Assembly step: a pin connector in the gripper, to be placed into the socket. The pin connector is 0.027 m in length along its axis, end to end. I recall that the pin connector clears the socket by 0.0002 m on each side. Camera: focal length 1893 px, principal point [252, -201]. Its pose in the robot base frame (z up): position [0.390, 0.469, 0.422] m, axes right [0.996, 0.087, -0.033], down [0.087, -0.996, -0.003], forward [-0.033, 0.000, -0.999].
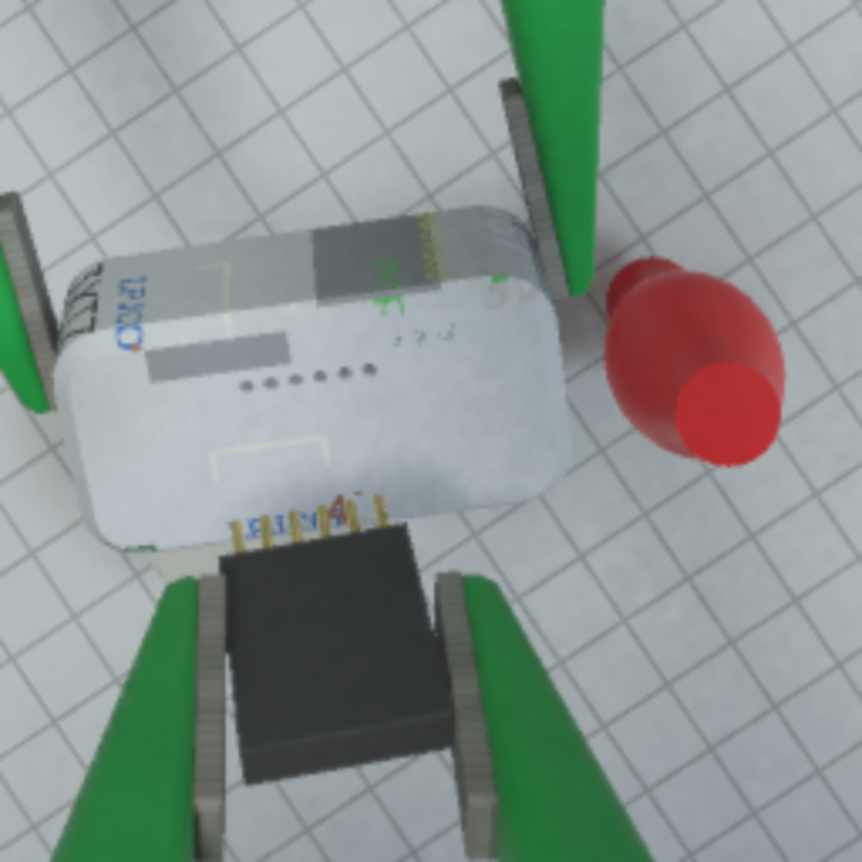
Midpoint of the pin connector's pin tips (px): [307, 511]
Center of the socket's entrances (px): [307, 379]
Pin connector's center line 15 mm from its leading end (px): [328, 632]
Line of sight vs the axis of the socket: 34.4°
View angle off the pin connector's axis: 38.1°
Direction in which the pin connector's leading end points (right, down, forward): [-0.09, -0.29, 0.95]

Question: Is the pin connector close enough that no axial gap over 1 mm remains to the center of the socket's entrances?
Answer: No
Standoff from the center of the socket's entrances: 27 mm
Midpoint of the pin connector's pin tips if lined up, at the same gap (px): [318, 560]
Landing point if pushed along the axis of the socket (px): [298, 336]
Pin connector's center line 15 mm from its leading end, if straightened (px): [313, 634]

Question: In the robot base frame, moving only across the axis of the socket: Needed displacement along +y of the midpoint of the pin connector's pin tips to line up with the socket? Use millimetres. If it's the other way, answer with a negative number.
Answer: -5

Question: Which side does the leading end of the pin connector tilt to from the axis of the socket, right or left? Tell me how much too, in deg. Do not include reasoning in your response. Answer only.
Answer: 4.7° left

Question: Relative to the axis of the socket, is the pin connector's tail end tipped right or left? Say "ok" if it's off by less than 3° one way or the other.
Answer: Right

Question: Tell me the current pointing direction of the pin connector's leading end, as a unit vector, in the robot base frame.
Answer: [-0.14, 0.28, -0.95]

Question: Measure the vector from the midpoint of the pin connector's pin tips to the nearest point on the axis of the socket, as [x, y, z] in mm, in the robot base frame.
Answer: [1.4, -4.8, -1.6]

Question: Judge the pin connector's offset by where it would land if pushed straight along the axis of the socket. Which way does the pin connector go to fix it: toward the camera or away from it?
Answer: Away from the camera, 5 mm.

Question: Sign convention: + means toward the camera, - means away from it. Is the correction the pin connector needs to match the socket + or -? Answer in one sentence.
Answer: The correction is -.

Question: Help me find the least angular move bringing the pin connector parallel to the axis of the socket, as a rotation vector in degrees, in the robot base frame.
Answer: [1, -4, -1]

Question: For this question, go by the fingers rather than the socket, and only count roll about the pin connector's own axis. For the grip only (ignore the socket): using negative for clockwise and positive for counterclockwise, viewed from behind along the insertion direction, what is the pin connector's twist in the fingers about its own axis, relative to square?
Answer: 7.6°
